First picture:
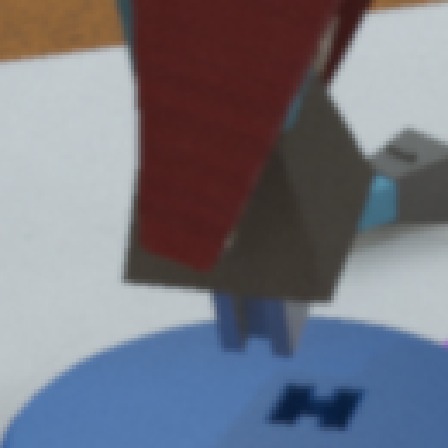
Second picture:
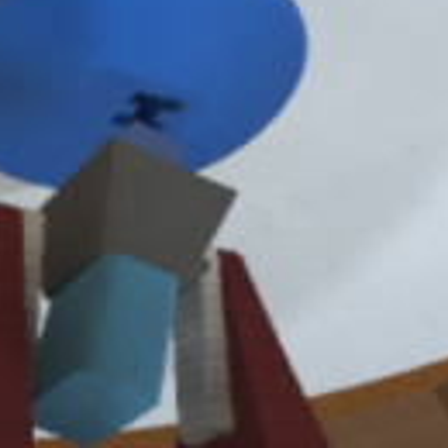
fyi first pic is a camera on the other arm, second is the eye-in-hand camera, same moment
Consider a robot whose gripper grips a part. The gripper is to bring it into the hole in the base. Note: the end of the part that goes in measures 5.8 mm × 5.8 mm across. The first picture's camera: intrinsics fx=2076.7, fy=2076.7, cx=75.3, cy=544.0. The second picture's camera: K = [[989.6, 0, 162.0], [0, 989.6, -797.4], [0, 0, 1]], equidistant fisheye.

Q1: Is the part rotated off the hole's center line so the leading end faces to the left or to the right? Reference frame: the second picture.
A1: right
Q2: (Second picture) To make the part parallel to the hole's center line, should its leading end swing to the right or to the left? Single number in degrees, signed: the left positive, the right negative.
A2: 16
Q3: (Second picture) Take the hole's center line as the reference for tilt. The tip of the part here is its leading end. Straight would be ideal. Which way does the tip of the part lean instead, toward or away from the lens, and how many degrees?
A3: Away from the lens, 13°
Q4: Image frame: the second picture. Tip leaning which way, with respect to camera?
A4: Away from the camera.
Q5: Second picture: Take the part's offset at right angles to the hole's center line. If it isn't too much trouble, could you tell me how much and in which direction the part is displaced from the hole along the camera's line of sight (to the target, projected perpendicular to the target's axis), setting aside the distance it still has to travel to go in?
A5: 4 mm toward the camera
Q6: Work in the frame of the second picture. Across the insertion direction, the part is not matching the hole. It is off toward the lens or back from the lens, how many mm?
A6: Toward the lens, 4 mm.
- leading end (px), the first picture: (267, 328)
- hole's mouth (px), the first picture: (315, 406)
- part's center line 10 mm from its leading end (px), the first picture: (251, 235)
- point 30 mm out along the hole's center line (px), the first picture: (304, 44)
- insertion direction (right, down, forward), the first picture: [0.09, 0.84, 0.53]
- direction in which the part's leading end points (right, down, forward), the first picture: [0.19, 0.60, 0.78]
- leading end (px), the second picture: (145, 146)
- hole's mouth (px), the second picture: (146, 115)
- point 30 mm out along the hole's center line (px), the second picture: (215, 310)
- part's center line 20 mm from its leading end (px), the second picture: (119, 267)
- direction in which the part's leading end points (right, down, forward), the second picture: [0.10, 0.26, 0.96]
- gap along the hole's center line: 9 mm
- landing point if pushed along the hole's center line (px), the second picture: (129, 95)
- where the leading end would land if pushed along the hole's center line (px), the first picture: (271, 425)
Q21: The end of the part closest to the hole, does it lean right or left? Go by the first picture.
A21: It leans right.
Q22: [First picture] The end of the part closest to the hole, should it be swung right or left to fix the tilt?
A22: It should be swung left.
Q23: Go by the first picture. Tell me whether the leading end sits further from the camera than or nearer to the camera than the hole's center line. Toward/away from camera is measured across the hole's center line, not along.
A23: nearer
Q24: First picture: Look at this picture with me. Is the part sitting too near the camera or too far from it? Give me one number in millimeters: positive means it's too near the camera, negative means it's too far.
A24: +3 mm
